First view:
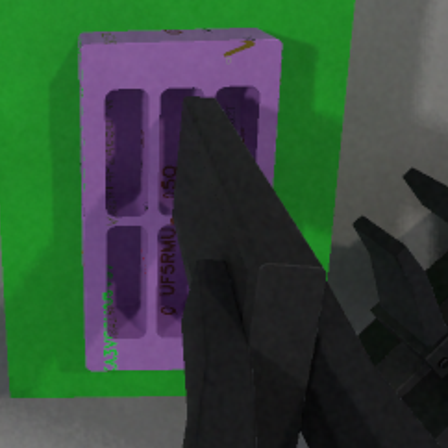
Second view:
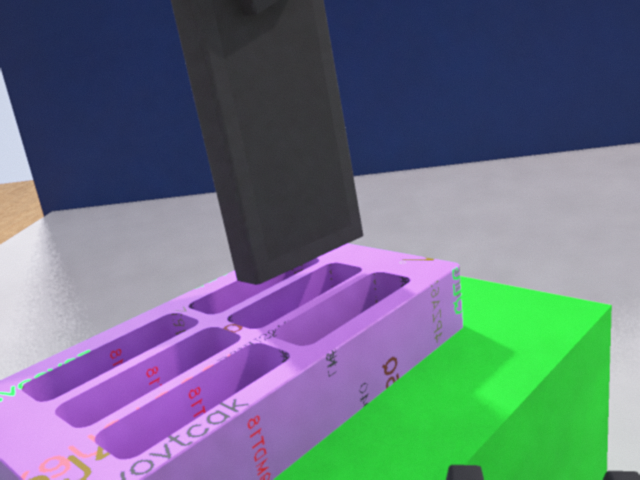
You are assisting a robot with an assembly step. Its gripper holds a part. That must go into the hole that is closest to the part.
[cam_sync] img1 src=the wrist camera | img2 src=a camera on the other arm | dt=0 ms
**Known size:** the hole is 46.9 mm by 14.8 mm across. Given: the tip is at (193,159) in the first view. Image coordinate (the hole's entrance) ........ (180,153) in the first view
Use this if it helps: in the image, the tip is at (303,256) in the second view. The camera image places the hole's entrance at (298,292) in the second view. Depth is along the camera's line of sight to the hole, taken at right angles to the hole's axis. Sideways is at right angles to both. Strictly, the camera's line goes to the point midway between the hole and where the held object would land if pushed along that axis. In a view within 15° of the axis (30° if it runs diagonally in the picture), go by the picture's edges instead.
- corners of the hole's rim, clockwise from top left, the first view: (160,88), (205,87), (200,215), (158,216)
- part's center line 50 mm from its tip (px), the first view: (226,246)
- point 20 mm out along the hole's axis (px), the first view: (194,179)
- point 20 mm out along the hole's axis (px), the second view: (288,228)
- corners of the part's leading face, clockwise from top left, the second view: (234,280), (341,232), (365,235), (257,285)
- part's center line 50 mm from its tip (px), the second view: (268,82)
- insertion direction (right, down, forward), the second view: [0.13, 0.93, 0.33]
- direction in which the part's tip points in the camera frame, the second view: [0.18, 0.94, 0.28]
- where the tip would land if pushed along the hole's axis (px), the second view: (308,290)
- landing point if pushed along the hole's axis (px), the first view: (186,146)
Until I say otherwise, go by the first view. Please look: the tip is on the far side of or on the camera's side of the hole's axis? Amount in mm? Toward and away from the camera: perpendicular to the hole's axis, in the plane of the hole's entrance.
camera's side, 1.3 mm
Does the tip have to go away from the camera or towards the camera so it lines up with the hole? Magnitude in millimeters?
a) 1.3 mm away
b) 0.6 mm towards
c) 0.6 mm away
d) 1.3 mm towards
a
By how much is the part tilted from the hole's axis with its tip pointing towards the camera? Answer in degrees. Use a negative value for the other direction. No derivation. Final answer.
-2
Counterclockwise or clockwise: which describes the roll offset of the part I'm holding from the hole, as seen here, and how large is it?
Clockwise, 4°.
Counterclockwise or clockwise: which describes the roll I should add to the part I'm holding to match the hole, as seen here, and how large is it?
Counterclockwise, 4°.
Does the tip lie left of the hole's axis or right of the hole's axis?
right
